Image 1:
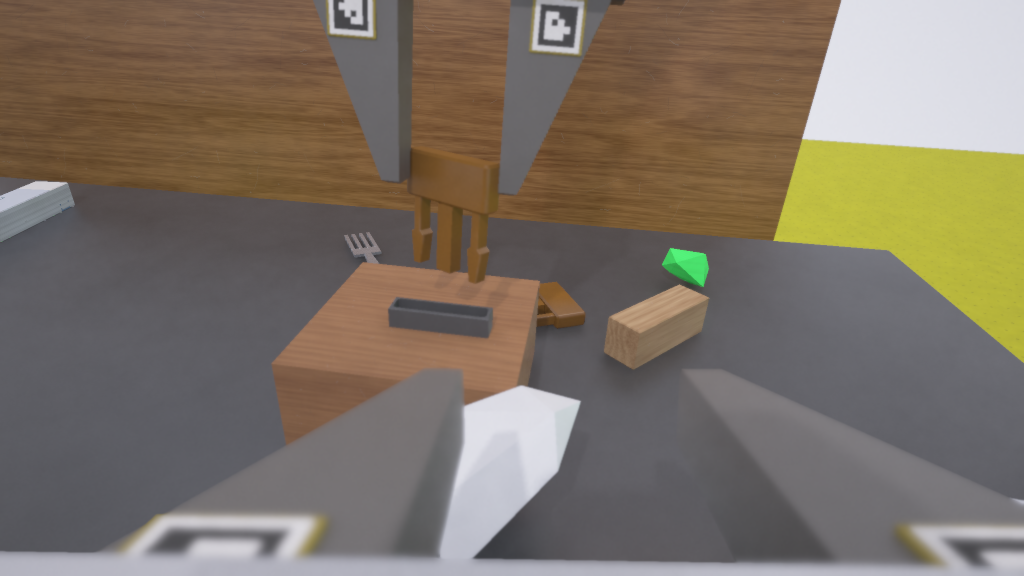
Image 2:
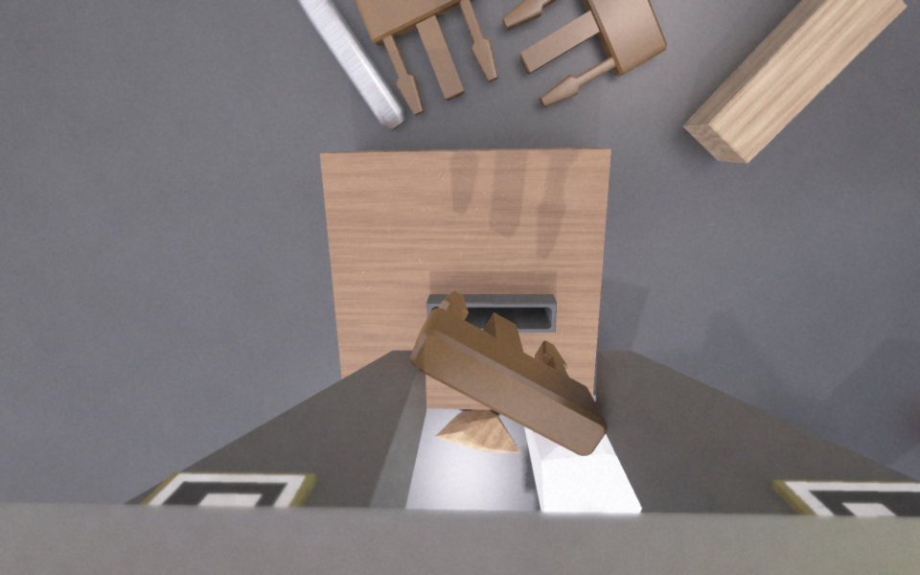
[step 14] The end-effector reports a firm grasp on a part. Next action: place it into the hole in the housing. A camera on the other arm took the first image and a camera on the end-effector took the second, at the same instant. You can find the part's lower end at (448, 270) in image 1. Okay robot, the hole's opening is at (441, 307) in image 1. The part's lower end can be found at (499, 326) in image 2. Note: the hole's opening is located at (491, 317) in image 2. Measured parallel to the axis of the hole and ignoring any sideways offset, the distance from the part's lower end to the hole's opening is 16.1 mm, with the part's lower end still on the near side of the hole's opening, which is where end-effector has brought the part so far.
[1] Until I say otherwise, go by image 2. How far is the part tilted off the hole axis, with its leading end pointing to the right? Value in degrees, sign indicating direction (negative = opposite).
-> -1.3
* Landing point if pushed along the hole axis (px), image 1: (448, 304)
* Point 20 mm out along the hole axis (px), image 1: (440, 264)
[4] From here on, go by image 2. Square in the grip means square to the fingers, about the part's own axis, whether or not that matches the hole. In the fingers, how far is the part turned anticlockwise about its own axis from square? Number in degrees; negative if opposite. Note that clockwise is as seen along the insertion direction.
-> -29.5
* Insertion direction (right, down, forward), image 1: [-0.04, 0.88, 0.47]
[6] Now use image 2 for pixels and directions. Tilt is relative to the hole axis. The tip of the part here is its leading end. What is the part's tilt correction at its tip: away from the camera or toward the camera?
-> The tip needs 4.6° toward the camera.
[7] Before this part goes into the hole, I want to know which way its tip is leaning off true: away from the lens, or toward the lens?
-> Away from the lens
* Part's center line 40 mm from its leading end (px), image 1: (451, 171)
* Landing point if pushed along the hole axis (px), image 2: (498, 308)
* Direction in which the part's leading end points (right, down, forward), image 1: [-0.08, 0.92, 0.39]
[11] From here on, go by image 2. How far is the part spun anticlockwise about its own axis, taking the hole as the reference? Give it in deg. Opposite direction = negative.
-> -29.5
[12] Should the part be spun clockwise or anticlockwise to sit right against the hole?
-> anticlockwise
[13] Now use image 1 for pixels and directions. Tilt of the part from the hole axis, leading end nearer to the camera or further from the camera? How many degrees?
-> Nearer, 4.3°
